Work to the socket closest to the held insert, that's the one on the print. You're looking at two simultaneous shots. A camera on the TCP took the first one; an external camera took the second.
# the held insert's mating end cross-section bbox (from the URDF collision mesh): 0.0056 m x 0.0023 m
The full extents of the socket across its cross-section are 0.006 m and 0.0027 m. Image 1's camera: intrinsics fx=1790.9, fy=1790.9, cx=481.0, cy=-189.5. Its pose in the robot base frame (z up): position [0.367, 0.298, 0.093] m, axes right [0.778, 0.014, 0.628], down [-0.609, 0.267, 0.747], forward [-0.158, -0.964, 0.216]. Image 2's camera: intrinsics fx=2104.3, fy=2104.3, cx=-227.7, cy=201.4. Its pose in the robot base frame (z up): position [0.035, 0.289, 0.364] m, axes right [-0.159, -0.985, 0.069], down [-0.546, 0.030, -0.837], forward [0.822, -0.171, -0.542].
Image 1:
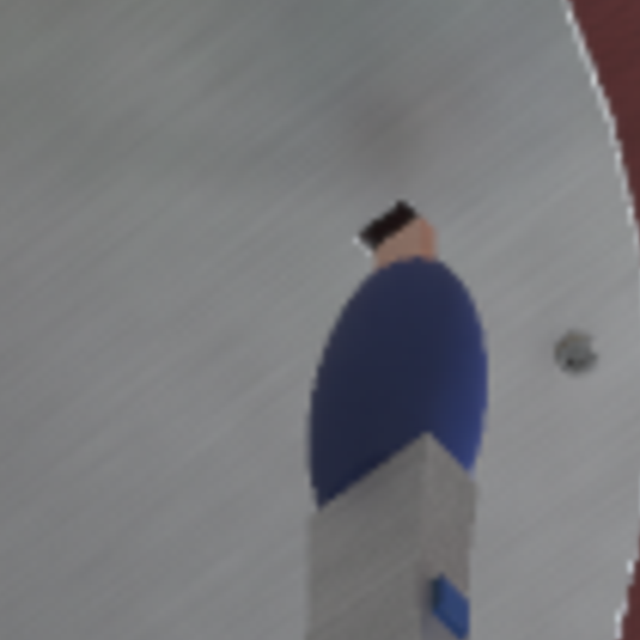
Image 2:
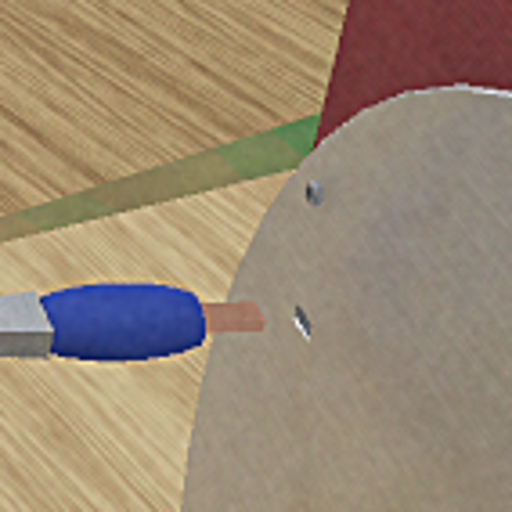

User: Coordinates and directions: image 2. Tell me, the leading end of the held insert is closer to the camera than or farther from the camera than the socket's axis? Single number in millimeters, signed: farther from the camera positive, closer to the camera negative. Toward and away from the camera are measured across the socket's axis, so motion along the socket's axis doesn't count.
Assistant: +3
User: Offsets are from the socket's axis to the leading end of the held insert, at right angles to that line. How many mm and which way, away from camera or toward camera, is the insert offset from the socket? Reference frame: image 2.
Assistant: 3 mm away from the camera.
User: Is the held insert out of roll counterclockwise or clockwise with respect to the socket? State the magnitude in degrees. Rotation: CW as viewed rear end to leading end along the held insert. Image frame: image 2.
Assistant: Can't tell exactly from this view: probably between 21° clockwise and 7° counterclockwise. I'd look again from closer, or from another side.
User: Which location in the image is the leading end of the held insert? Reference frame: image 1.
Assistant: (406,238)
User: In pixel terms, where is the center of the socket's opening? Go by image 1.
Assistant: (389,228)
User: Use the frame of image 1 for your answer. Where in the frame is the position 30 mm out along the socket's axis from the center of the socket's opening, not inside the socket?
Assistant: (376,407)
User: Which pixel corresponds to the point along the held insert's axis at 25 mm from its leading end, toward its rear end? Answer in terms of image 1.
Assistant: (398,391)
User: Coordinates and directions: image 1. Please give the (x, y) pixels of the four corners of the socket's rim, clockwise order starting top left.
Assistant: (356,236), (403,201), (421,220), (374,255)
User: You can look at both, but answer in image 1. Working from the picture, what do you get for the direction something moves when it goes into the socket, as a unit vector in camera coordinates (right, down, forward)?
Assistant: [-0.01, -0.27, 0.96]
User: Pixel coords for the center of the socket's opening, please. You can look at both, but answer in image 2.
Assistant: (302,321)
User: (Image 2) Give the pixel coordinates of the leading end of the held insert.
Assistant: (259,316)
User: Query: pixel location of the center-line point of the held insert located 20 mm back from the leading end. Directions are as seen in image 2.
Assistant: (148,320)
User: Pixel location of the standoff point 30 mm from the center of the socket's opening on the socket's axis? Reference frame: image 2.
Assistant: (136,328)
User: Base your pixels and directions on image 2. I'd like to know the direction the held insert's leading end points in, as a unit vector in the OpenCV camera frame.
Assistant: [0.98, -0.03, 0.17]
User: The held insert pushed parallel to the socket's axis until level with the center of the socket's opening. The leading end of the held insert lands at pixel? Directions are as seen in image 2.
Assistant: (295,314)
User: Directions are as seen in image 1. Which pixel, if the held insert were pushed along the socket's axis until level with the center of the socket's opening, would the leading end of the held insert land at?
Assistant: (408,205)
